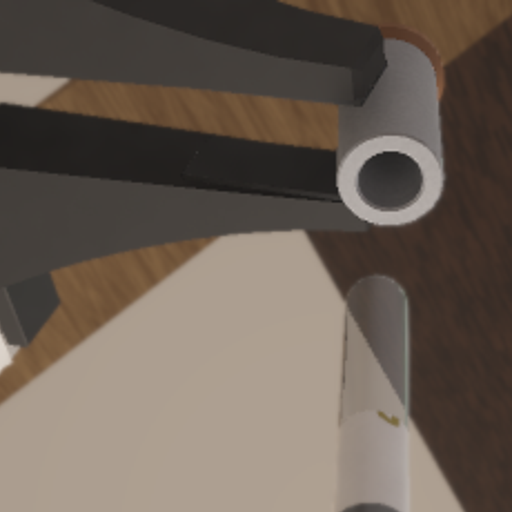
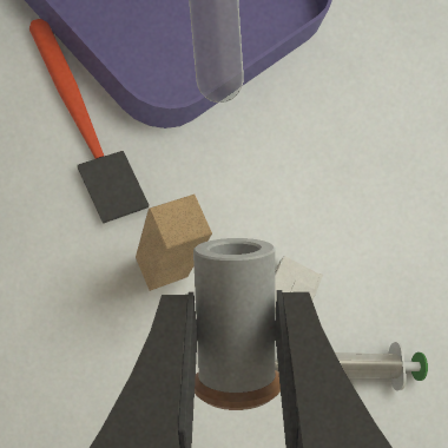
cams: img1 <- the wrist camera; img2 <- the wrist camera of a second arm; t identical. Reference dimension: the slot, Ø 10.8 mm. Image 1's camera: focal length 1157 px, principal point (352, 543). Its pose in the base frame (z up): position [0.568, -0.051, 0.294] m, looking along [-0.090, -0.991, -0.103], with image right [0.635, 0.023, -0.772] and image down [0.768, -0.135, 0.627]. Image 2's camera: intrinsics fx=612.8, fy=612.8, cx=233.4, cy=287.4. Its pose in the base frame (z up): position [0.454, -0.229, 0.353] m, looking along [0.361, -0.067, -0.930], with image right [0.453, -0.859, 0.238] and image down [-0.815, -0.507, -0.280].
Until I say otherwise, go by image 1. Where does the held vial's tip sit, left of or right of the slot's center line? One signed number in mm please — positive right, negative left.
-2.5
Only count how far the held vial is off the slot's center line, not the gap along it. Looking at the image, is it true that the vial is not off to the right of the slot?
Yes
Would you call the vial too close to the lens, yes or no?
Yes
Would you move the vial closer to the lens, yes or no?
No
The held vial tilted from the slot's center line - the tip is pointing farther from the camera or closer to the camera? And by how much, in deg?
Farther, 3°
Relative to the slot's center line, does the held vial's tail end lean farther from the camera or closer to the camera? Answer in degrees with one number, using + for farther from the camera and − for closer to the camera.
-3
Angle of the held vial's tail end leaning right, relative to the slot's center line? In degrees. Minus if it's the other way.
-1
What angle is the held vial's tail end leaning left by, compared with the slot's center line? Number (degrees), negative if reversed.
1
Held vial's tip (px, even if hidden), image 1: (376, 289)
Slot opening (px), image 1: (390, 181)
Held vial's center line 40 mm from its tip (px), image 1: (371, 478)
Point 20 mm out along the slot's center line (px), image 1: (392, 256)
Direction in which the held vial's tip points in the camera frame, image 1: [0.03, -0.74, 0.67]
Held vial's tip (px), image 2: (221, 102)
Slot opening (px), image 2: (234, 247)
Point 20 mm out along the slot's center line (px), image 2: (232, 153)
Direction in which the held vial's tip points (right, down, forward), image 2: [0.08, 0.94, 0.33]
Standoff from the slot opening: 30.2 mm
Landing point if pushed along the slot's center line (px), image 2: (225, 250)
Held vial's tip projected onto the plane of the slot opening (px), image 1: (375, 173)
